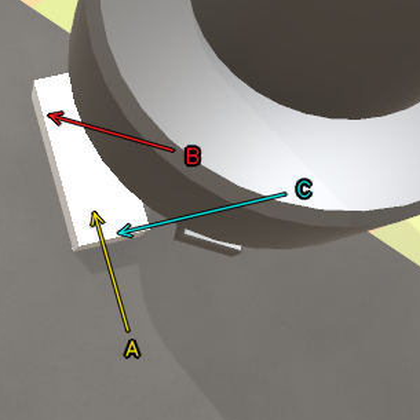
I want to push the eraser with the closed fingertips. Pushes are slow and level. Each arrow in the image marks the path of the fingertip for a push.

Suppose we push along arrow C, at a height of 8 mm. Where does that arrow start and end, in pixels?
From (285, 194) to (119, 233)

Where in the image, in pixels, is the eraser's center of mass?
(87, 158)

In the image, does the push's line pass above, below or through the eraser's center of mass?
Below it

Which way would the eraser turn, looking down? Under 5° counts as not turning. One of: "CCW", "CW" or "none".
CW
